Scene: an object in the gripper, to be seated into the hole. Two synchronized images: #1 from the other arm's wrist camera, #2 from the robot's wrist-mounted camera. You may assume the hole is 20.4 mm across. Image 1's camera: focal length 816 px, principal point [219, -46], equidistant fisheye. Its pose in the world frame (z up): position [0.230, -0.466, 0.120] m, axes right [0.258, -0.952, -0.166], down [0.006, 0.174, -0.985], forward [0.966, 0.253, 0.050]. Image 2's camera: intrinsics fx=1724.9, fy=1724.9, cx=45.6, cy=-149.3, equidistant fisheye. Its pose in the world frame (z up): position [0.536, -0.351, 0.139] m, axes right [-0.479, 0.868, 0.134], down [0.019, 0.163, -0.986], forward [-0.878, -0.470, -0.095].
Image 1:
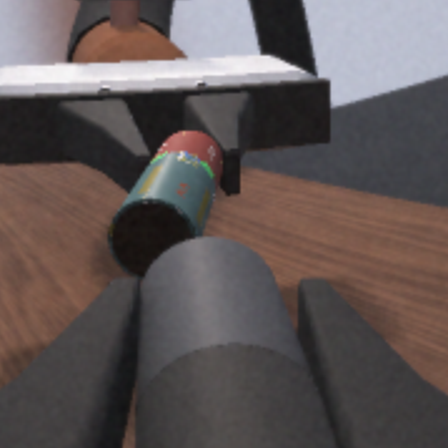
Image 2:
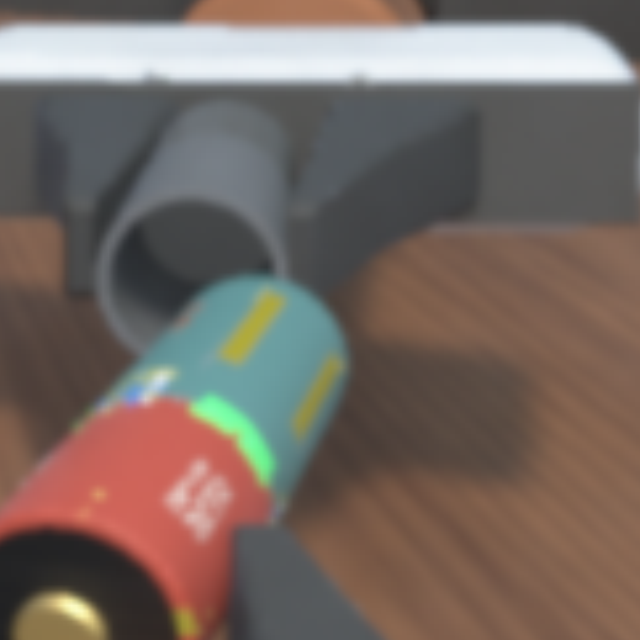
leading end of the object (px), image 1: [152, 241]
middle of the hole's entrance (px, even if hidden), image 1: [209, 301]
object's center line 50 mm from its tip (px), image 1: [183, 176]
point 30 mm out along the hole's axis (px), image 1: [199, 240]
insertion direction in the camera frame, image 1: [0.08, 0.00, -1.00]
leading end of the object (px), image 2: [259, 361]
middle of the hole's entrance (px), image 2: [191, 280]
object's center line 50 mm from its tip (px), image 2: [124, 551]
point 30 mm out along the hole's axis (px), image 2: [169, 353]
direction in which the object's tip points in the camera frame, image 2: [0.32, -0.01, 0.95]
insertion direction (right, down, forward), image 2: [0.16, -0.01, 0.99]
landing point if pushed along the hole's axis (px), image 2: [269, 285]
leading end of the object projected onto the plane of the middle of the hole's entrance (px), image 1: [152, 304]
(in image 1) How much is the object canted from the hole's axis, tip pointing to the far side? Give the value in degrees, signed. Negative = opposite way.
-1
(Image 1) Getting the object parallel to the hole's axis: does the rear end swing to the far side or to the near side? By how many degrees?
near side, 1°
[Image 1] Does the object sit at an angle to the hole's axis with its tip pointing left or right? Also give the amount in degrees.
left, 9°
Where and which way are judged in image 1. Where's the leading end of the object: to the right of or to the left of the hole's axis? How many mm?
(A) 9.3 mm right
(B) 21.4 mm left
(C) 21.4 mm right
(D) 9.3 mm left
D
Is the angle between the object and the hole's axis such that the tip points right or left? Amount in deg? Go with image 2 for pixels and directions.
right, 9°
